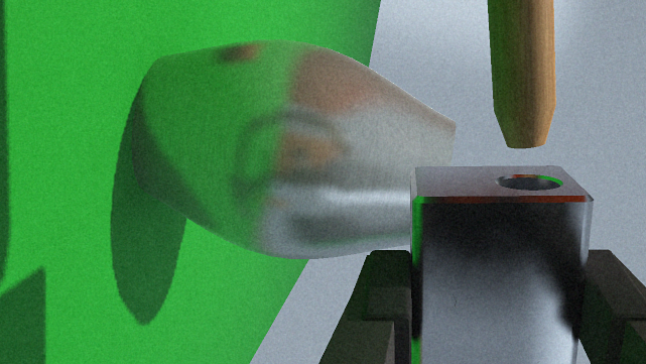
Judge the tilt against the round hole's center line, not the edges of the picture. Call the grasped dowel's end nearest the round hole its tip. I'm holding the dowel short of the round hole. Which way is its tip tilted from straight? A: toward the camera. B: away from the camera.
B

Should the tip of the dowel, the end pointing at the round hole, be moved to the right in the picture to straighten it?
No

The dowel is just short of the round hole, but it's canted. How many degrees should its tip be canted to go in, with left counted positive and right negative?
+6°

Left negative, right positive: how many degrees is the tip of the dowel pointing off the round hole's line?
6°

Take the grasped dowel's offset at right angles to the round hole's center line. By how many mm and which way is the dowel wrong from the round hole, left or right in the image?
1.1 mm left

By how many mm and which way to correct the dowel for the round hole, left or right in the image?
1.1 mm right

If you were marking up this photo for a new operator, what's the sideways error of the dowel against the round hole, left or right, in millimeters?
Left, 1.1 mm
